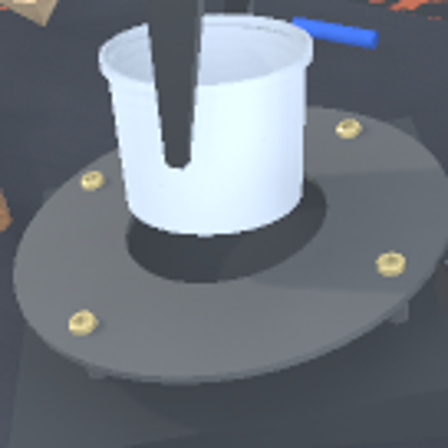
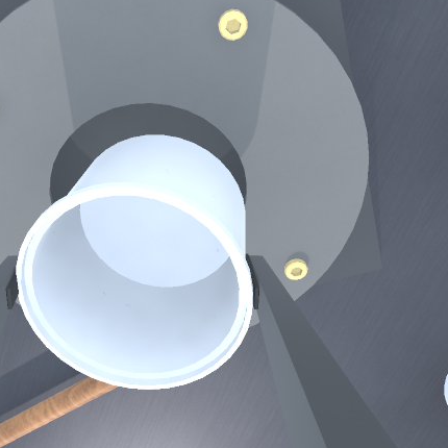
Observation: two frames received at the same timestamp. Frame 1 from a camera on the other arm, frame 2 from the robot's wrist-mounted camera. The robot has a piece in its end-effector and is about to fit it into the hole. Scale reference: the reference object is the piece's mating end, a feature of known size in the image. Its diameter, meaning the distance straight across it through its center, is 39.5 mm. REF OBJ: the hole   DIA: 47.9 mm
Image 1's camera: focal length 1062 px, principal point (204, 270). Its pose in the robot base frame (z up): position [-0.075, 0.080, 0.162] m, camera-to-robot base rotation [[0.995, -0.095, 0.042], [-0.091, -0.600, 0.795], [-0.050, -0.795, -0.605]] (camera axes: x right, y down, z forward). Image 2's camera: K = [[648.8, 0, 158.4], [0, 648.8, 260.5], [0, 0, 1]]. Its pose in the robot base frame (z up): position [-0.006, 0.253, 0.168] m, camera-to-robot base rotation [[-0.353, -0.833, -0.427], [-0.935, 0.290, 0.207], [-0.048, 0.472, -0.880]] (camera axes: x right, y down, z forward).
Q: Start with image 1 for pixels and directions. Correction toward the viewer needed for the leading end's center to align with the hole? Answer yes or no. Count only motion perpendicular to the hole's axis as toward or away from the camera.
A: no
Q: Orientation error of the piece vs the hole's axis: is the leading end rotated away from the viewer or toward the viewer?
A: toward
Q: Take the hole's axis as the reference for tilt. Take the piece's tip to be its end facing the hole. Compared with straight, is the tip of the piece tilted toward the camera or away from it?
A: The tip is tilted 6.0° toward the camera.
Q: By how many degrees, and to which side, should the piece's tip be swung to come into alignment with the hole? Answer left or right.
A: 9.0 degrees, right
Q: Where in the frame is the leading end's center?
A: (214, 192)
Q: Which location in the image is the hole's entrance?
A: (225, 217)
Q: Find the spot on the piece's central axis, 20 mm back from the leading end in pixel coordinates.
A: (209, 110)
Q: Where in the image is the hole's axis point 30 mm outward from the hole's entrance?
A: (198, 106)
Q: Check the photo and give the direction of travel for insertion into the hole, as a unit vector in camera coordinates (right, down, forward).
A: [0.20, 0.77, 0.60]
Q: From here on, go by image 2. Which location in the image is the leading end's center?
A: (159, 216)
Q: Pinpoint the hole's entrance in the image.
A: (148, 196)
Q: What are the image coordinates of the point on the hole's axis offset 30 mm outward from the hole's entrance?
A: (146, 271)
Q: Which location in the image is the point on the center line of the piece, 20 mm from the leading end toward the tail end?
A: (144, 259)
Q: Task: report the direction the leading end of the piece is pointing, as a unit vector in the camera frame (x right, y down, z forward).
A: [0.16, -0.50, 0.85]
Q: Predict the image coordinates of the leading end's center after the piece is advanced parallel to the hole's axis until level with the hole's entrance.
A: (159, 196)
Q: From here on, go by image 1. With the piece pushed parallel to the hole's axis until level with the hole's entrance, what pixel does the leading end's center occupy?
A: (222, 224)
